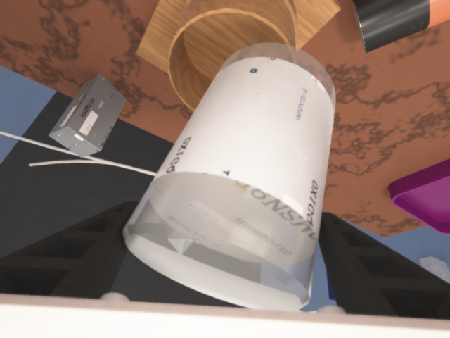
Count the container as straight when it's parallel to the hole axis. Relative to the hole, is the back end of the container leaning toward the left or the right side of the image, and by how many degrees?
Toward the left side, 12 degrees
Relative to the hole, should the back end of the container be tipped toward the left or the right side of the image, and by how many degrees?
Toward the right side, 12 degrees
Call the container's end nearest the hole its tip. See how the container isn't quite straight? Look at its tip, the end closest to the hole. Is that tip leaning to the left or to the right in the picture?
Right
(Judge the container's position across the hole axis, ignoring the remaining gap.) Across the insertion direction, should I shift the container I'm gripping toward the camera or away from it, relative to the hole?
I should shift it away from the camera.
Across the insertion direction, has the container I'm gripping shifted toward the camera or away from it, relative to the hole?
It has shifted toward the camera.
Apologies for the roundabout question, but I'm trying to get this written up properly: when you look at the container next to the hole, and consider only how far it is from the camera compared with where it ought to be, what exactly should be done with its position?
Move it farther from the camera
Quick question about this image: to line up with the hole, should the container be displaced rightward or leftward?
It should be displaced leftward.
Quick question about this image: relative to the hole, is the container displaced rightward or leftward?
It's displaced rightward.
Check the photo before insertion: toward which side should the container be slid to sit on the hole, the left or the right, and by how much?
The left, 23.4 mm
